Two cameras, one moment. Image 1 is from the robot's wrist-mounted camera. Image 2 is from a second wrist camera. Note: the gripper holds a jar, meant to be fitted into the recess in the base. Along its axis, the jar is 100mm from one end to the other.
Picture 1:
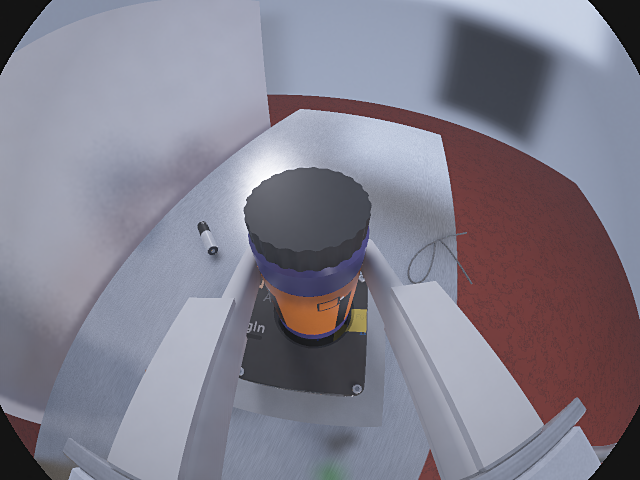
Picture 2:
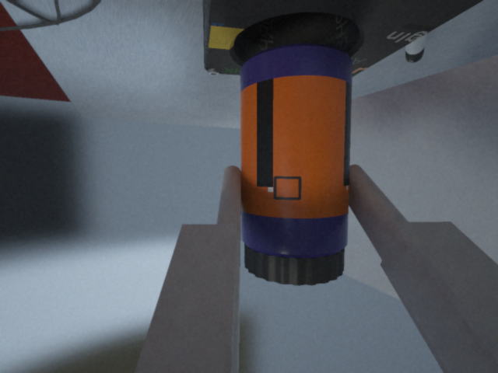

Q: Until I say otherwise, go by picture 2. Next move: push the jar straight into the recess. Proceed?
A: Yes. It's lined up and straight, so slide it straight in.
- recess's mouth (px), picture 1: (313, 309)
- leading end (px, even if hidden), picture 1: (313, 305)
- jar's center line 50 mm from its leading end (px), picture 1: (311, 270)
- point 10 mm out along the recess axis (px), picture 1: (313, 304)
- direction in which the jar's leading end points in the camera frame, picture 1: [0.00, 0.65, 0.76]
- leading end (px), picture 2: (294, 67)
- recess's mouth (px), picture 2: (293, 51)
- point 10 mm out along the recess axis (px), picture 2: (293, 72)
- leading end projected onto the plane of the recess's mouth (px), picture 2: (294, 51)
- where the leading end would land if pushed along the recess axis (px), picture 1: (313, 309)
